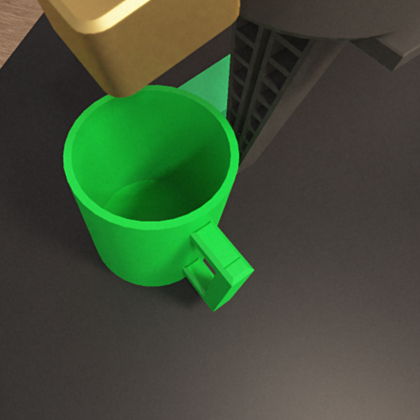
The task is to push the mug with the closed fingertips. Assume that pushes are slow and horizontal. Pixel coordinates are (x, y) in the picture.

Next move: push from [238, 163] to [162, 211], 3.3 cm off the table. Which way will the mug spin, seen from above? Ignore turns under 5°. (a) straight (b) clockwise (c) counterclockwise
a

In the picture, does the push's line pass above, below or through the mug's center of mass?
Through it

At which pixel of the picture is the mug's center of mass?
[158, 209]

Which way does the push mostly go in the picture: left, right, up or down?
left
